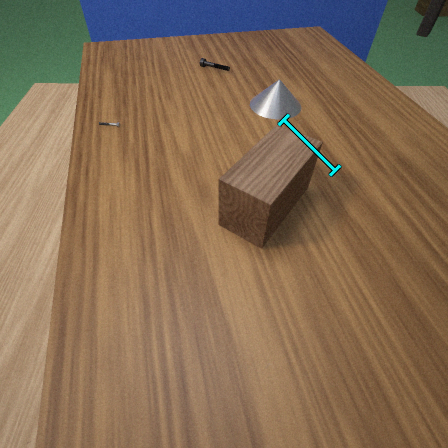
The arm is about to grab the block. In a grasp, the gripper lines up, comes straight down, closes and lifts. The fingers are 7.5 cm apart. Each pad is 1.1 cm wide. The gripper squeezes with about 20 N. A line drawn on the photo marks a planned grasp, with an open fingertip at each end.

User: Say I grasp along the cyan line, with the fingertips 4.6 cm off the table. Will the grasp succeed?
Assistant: No.
